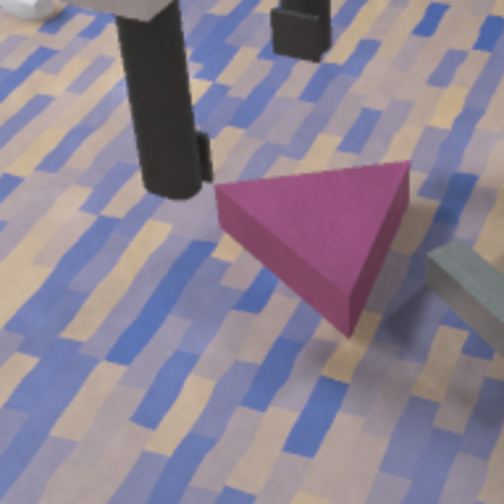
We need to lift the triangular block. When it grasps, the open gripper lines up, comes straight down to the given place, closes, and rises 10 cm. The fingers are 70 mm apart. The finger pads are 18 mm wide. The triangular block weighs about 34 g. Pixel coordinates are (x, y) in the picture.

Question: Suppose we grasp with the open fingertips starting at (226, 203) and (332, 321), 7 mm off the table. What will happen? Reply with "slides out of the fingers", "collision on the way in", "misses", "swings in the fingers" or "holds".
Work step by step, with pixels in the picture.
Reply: Way in: a finger hits the triangular block at (348, 299).
Answer: collision on the way in
